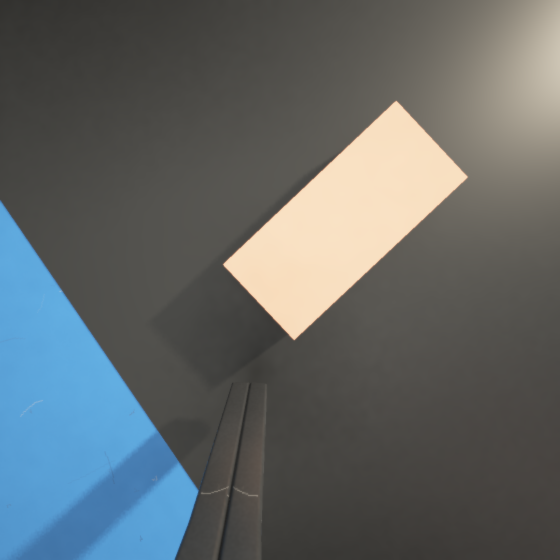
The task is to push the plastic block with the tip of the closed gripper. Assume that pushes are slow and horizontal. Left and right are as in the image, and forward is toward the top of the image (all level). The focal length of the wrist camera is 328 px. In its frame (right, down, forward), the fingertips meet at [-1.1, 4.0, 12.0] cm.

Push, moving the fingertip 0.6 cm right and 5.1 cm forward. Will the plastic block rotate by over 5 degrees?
Yes
